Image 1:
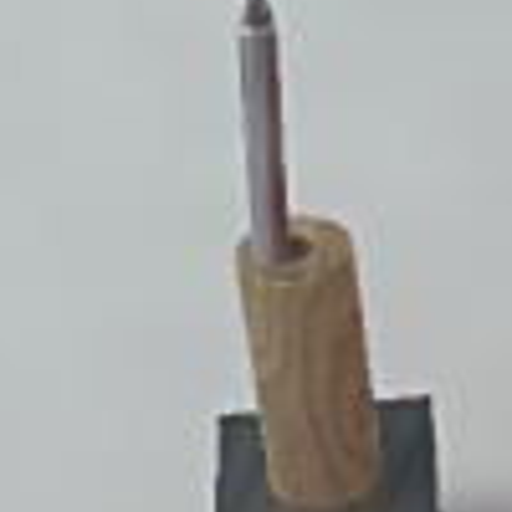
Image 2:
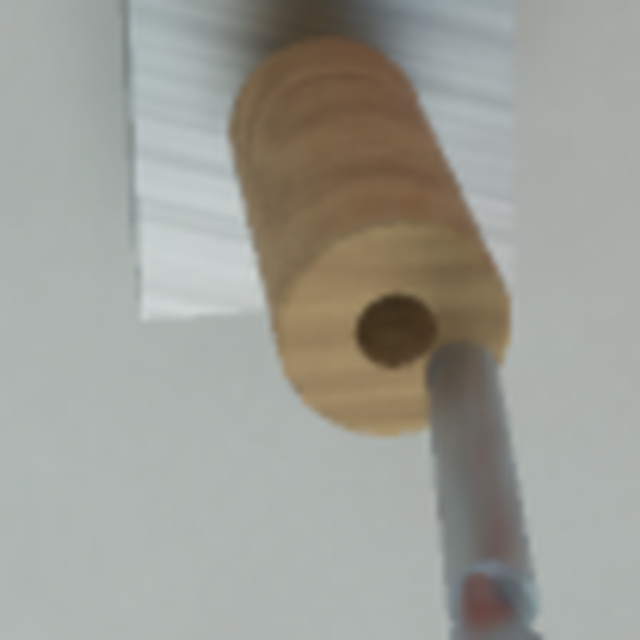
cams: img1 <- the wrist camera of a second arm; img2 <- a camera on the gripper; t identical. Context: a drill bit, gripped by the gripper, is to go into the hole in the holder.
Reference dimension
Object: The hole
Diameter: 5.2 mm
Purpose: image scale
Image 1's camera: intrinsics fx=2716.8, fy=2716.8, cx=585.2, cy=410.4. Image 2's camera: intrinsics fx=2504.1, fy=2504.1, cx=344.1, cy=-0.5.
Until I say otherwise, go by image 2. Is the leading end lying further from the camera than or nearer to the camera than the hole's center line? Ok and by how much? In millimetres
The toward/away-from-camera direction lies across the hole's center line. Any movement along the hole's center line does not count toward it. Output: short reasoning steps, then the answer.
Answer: Image 2: leading end at (461, 372), hole at (395, 331)
Image 1: leading end at (271, 259), hole at (293, 248)
Let g be the gap along the axis, d the offset away from image 2's camera, and s the offset to the right in image 2
s ≈ 3.0 mm
In image 2 it looks 3.8 mm out along the axis: 0.44 g + 0.9 d - 0.02 s = 3.8
In image 1 it looks -1.0 mm out along the axis: 0.82 g - 0.13 d - 0.55 s = -1.0
Solving: g = 1.4 mm, d = 3.6 mm
Answer: Further, 3.6 mm
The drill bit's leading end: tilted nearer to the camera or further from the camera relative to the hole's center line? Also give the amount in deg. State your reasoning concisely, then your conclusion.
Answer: If it were straight, the drill bit would be seen about 28° from end-on
It's seen about 22° from end-on
Its rear end leans 28 - 22 = 6° nearer to the camera, so its leading end points further from the camera
Answer: Further, 6°
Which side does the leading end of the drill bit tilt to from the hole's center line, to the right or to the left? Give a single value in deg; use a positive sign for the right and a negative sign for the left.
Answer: 5
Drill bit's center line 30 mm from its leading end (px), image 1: (257, 34)
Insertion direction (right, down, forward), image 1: [0.05, 0.78, 0.62]
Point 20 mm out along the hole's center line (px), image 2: (448, 482)
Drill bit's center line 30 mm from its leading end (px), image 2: (491, 594)
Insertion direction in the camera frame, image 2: [-0.13, -0.30, 0.95]
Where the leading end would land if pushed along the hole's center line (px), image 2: (458, 362)
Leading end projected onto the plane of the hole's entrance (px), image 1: (273, 268)
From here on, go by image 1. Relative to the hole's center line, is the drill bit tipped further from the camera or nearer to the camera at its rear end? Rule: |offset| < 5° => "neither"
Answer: Further
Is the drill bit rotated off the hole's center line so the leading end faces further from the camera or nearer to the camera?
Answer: Nearer
